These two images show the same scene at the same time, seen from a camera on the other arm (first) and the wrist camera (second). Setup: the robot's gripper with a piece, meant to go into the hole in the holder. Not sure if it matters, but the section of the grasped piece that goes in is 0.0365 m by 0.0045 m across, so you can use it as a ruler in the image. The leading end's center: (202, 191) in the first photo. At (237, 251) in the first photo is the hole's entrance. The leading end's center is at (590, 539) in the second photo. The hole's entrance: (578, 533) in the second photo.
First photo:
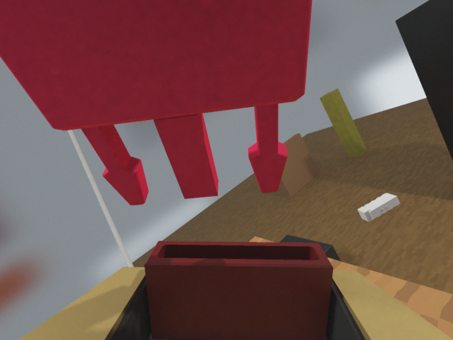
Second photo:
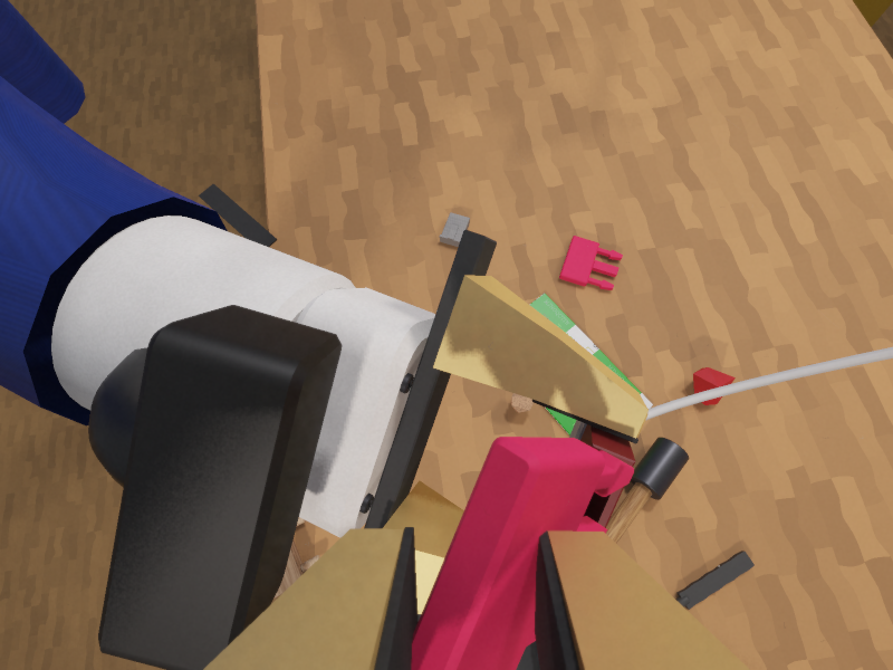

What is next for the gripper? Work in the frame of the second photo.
Tilt the piece's rear end 23 degrees right and 18 degrees to the far side, pivoting on its leading end. Move the piece 2 mm left and 7 mm to the far side. Then guide it straight in.
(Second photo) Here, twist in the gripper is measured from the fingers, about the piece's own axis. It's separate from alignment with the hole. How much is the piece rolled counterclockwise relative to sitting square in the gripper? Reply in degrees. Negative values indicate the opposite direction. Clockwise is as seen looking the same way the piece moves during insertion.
-28
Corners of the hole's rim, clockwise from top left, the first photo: (163, 244), (313, 246), (320, 260), (156, 257)
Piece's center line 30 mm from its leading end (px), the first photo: (157, 47)
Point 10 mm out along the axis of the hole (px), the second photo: (578, 558)
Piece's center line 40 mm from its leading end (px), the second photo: (469, 586)
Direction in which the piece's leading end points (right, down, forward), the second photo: [0.62, 0.18, 0.77]
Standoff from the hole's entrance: 16 mm
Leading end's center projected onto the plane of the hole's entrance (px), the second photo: (588, 502)
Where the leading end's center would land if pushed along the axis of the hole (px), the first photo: (204, 253)
